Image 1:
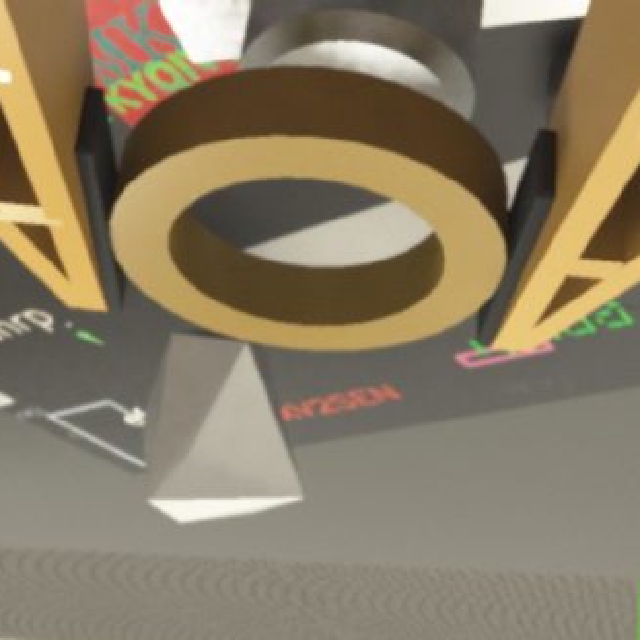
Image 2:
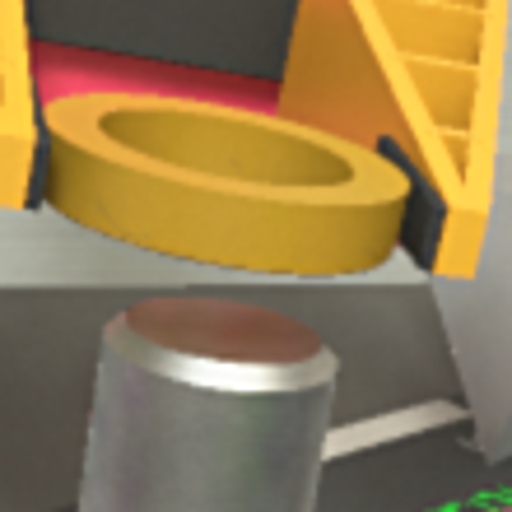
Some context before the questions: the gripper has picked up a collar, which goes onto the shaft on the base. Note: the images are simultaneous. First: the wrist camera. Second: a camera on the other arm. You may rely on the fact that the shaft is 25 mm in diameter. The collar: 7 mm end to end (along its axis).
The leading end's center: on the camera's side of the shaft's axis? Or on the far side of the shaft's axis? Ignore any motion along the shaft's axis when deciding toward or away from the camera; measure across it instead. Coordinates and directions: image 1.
Camera's side
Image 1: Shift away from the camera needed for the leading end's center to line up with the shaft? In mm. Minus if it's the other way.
1.8
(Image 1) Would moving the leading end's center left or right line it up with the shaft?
Right
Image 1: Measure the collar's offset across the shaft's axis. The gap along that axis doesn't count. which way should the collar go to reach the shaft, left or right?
right
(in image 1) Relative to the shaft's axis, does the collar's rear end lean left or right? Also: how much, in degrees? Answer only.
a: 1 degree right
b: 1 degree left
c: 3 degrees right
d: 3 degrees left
c
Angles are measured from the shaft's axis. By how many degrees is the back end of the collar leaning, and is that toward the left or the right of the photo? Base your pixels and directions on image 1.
3°, toward the right.
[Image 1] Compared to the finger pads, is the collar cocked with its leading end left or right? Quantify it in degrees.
0 degrees
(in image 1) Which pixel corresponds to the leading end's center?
(311, 195)
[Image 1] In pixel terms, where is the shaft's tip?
(351, 112)
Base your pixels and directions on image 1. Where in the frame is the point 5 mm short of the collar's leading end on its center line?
(307, 238)
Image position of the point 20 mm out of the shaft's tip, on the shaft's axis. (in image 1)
(327, 279)
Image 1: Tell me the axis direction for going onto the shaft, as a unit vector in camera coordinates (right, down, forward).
[0.15, -0.93, 0.33]
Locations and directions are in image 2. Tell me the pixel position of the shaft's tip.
(223, 330)
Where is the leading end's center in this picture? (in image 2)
(213, 214)
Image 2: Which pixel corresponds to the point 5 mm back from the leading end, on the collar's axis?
(222, 168)
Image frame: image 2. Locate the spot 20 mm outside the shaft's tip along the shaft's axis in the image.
(253, 146)
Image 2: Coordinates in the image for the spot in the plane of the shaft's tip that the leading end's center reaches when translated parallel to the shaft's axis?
(196, 321)
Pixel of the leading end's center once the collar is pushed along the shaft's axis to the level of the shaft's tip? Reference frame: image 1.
(327, 97)
